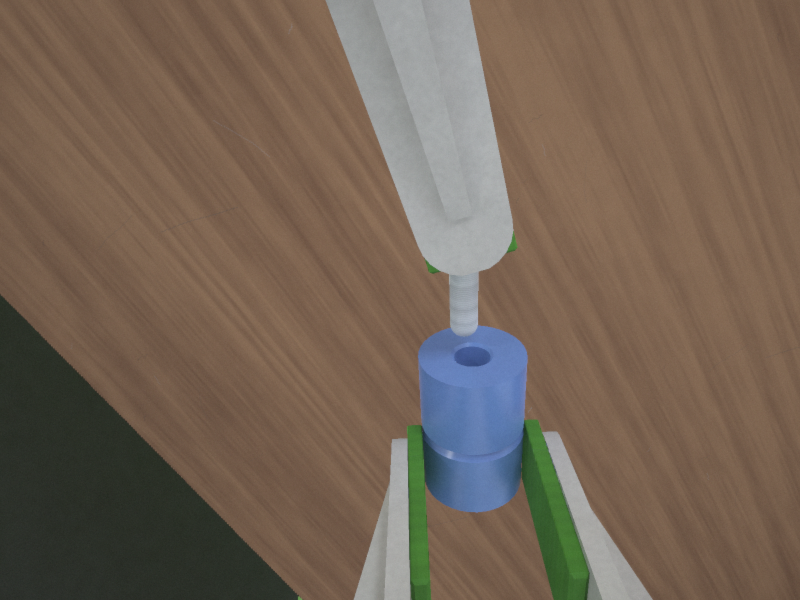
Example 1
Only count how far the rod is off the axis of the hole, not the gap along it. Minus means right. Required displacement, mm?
-1.2 mm
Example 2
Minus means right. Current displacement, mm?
1.2 mm
